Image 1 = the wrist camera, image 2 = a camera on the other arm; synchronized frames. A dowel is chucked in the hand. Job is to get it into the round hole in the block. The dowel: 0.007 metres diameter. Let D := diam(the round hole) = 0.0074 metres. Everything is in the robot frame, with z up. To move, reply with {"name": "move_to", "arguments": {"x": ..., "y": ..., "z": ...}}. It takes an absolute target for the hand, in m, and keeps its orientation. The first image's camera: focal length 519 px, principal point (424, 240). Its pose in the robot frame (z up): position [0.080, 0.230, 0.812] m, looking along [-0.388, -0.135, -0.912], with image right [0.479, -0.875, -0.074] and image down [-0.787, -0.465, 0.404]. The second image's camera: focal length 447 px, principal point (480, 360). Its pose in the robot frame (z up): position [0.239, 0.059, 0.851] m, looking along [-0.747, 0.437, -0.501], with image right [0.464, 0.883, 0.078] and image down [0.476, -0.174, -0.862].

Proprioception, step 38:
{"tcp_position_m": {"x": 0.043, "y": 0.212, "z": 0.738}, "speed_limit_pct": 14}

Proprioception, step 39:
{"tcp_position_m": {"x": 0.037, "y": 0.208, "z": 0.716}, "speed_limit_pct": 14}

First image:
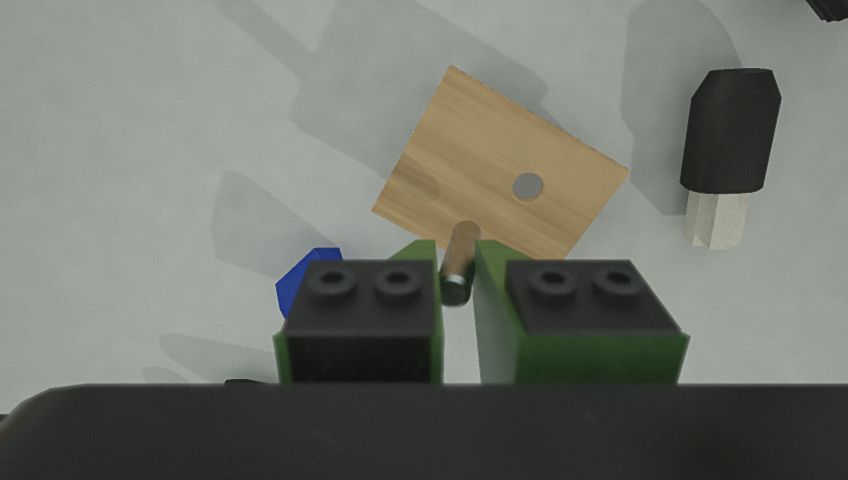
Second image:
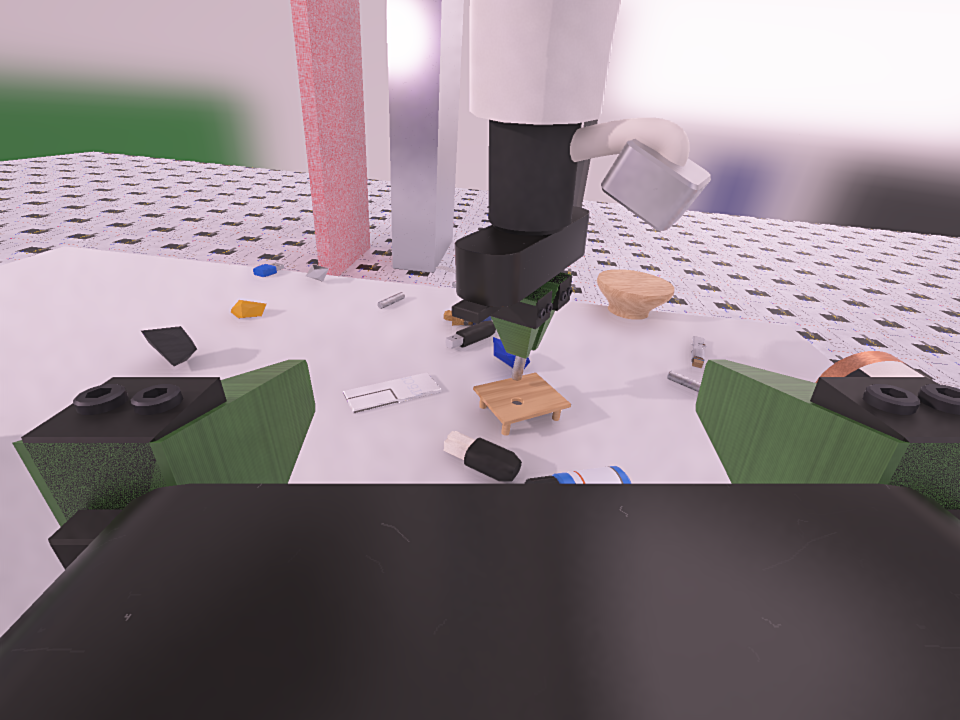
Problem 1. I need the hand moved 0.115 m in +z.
{"name": "move_to", "arguments": {"x": 0.037, "y": 0.208, "z": 0.831}}
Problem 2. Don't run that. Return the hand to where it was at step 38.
{"name": "move_to", "arguments": {"x": 0.043, "y": 0.212, "z": 0.738}}
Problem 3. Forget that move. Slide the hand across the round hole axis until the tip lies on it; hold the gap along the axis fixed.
{"name": "move_to", "arguments": {"x": 0.053, "y": 0.200, "z": 0.716}}
